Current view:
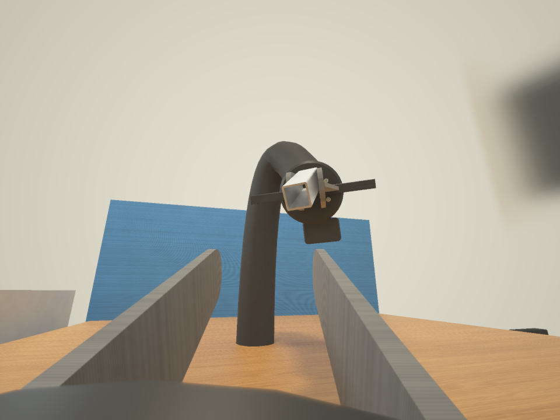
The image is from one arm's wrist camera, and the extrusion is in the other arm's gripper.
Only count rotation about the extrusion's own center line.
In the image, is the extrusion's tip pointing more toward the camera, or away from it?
Toward
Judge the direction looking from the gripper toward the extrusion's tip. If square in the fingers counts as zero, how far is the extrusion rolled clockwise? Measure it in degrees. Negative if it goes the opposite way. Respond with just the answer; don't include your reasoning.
+4
